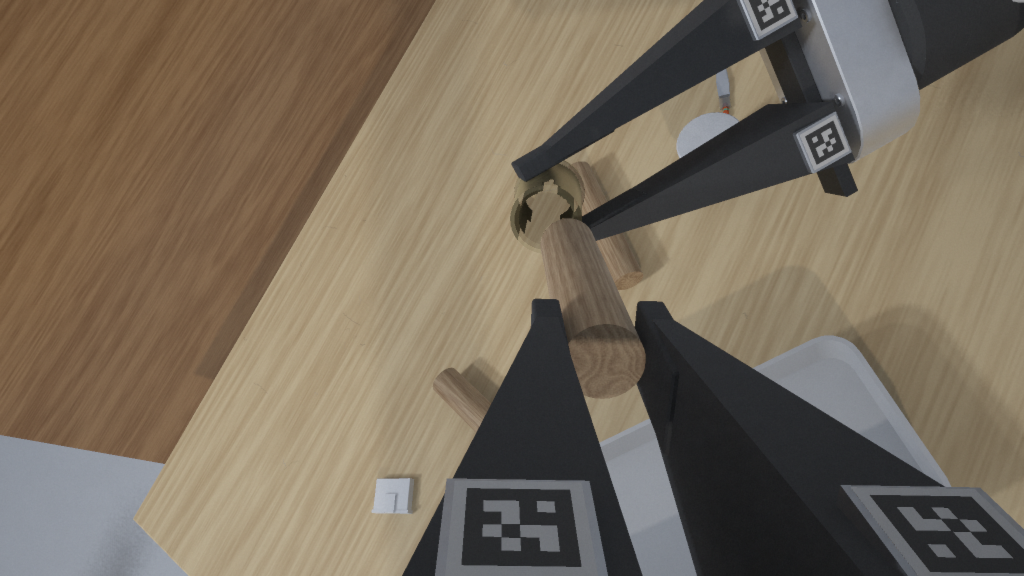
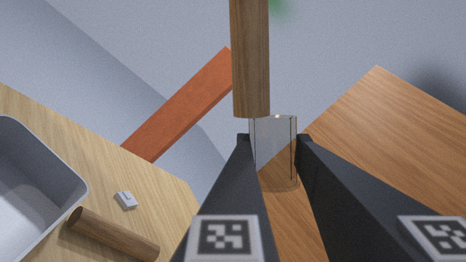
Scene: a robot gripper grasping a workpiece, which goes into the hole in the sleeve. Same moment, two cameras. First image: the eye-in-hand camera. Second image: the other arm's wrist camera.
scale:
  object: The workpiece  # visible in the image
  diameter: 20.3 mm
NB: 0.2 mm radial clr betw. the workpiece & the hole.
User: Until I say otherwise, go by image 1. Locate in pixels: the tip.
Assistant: x=567, y=244
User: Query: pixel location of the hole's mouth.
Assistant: x=545, y=220
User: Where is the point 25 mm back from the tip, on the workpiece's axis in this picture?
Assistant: x=574, y=266
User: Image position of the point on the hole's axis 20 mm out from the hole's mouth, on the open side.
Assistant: x=543, y=237
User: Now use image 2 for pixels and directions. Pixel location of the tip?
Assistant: x=251, y=114
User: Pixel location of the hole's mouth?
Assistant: x=272, y=116
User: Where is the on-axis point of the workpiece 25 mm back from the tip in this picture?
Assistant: x=250, y=68
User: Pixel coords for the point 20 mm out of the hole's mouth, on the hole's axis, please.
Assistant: x=271, y=80
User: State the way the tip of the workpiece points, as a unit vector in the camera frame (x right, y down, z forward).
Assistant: [0.04, 0.98, 0.21]
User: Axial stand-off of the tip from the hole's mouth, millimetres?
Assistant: 1.3 mm
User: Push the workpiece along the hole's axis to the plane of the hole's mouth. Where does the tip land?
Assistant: x=251, y=117
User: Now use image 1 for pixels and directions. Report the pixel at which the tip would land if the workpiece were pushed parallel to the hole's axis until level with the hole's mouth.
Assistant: x=567, y=243
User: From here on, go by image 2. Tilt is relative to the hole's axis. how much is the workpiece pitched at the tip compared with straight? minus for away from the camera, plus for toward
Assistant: -6°
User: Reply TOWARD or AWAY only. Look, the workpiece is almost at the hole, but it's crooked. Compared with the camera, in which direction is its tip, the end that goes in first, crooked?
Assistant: AWAY
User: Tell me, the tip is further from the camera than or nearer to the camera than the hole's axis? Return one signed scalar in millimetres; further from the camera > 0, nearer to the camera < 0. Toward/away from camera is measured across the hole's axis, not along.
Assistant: -4.2
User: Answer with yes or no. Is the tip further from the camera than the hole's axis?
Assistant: no
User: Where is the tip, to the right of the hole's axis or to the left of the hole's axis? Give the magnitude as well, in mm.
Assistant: left, 11.4 mm
